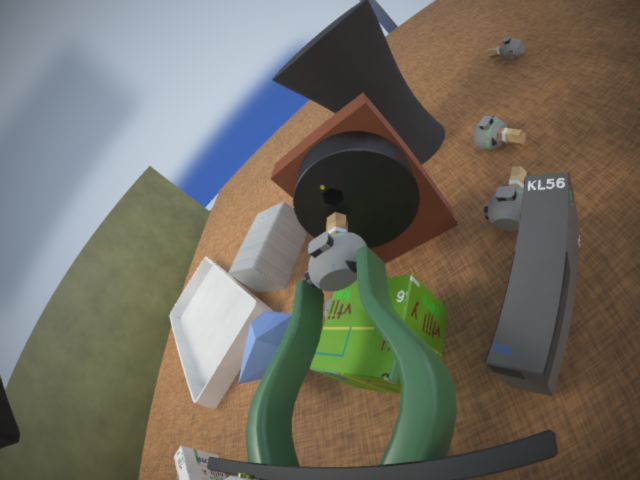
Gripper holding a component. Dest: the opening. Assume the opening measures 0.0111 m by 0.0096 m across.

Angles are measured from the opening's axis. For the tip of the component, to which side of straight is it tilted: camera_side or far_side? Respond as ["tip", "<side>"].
["tip", "far_side"]
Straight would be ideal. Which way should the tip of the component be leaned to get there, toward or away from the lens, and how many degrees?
Toward the lens, 2°
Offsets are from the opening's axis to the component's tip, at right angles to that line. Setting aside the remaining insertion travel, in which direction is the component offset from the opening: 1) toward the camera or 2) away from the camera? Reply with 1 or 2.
2
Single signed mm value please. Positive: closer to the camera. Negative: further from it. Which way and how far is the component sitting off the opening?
-11.5
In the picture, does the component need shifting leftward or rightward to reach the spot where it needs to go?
It needs shifting leftward.
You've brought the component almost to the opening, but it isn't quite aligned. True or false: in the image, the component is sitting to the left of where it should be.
False
